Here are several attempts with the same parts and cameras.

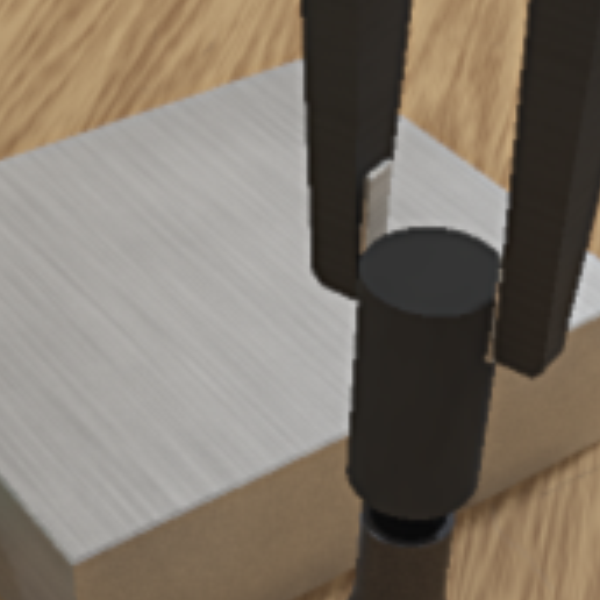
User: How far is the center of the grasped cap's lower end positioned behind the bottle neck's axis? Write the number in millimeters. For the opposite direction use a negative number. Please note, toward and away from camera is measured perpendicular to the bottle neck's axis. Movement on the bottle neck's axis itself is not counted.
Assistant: 0.0
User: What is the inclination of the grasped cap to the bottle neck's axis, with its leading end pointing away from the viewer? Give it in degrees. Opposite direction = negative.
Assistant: 0

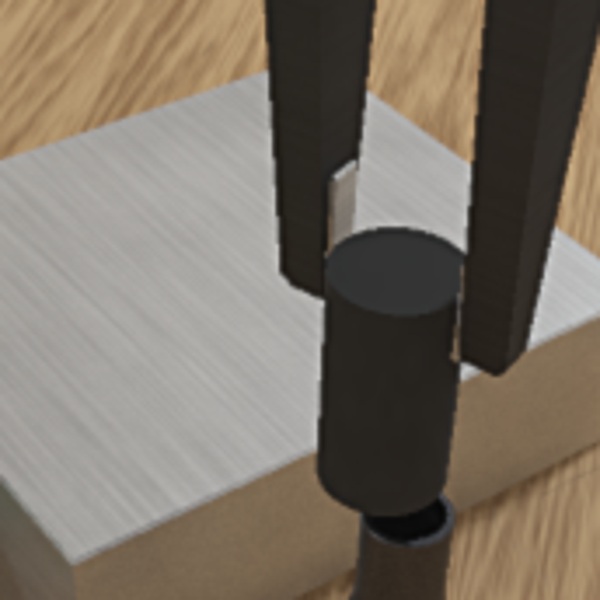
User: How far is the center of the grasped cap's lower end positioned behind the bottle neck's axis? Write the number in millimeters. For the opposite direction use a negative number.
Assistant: 1.5
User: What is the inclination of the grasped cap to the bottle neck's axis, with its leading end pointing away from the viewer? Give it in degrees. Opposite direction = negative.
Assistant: 0

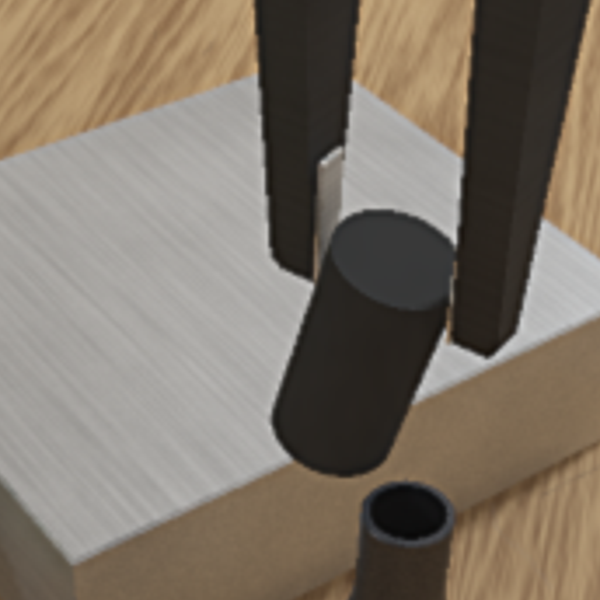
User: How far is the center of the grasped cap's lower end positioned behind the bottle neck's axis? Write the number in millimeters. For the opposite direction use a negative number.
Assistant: 11.5
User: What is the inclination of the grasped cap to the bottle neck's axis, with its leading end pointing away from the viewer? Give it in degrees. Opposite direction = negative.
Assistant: 6

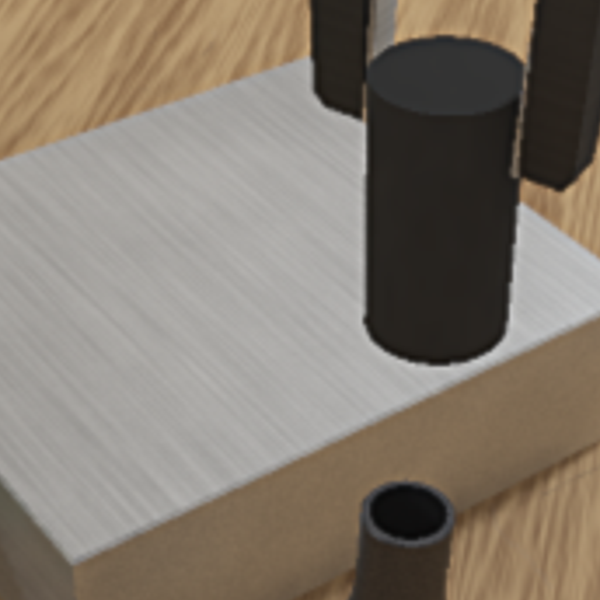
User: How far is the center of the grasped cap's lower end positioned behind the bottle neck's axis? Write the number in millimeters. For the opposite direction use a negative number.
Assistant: 1.5
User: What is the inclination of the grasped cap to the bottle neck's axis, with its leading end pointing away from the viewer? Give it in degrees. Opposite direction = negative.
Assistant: -1

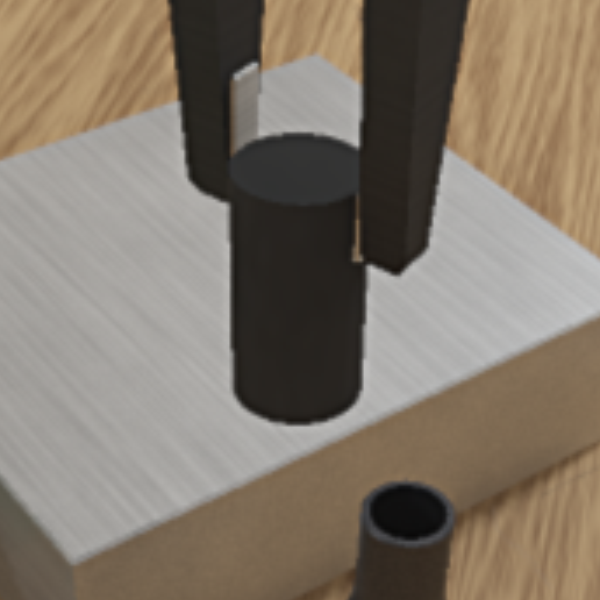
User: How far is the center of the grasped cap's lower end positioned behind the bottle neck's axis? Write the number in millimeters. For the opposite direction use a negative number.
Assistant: 10.4
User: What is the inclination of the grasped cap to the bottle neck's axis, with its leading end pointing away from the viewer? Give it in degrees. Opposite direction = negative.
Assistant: -4

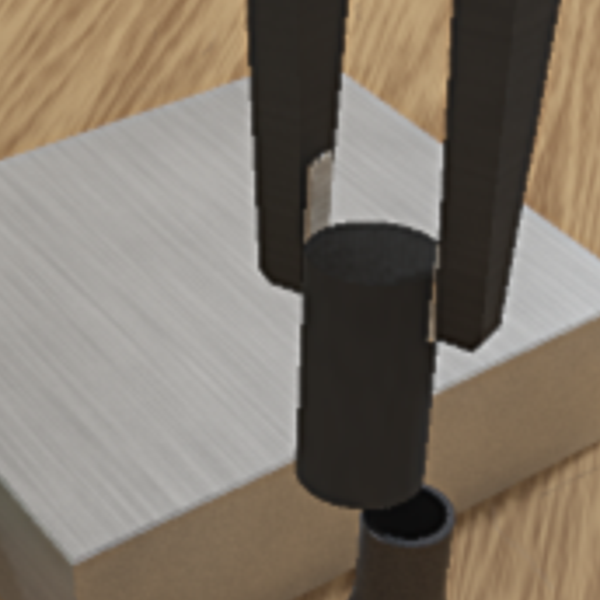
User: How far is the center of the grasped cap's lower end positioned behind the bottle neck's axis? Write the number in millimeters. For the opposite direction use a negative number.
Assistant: 3.2
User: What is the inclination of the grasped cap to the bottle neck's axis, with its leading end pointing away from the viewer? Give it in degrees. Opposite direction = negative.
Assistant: -9
